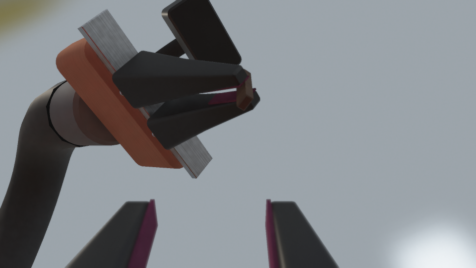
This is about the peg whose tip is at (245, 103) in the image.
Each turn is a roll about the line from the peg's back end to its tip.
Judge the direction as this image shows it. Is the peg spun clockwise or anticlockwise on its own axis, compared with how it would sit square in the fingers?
Anticlockwise
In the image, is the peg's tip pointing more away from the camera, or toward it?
Toward
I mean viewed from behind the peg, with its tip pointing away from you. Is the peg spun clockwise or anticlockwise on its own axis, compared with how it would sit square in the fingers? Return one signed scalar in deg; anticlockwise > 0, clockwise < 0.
-27
